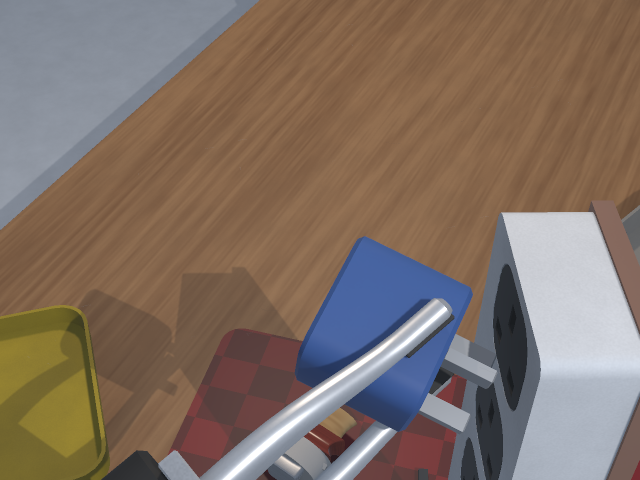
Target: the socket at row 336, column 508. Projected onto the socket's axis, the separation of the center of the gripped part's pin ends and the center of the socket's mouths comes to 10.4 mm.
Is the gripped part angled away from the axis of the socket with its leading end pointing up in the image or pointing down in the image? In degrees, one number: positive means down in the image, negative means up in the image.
27
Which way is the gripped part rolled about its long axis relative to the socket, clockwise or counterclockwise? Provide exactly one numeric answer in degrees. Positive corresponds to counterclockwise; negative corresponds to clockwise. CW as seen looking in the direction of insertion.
-23
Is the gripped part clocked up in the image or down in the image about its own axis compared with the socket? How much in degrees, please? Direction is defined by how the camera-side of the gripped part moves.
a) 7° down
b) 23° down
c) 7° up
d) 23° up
b
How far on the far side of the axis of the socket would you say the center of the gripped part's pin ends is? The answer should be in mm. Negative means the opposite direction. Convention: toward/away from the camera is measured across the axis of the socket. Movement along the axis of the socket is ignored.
-12.7
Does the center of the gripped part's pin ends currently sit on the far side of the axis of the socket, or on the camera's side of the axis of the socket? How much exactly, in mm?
Camera's side, 12.7 mm
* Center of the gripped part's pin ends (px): (486, 386)
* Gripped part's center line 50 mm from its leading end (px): (341, 314)
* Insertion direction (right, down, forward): [1.00, -0.01, 0.03]
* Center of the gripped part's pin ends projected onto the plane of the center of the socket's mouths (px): (520, 386)
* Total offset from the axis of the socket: 20.2 mm
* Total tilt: 28°
